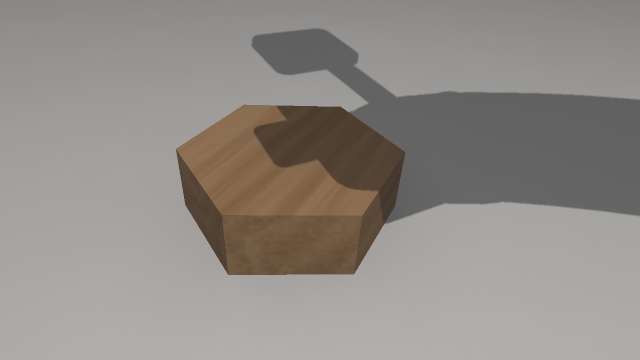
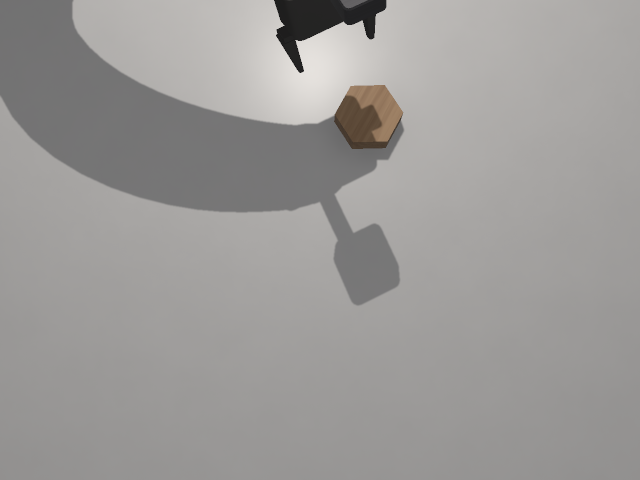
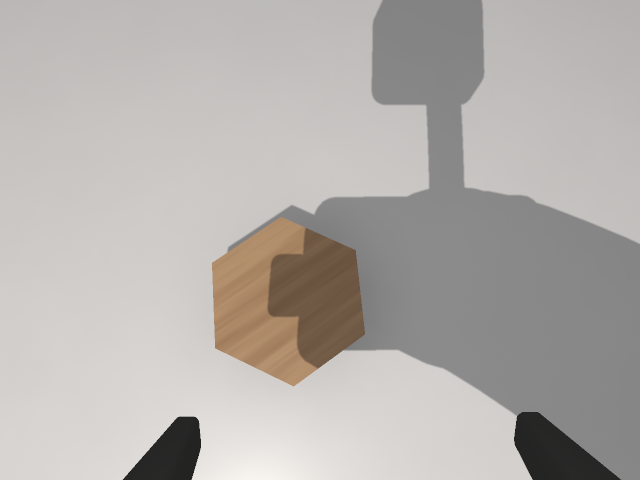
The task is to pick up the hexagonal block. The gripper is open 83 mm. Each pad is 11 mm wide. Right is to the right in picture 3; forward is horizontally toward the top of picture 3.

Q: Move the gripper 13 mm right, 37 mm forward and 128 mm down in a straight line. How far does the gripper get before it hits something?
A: About 110 mm
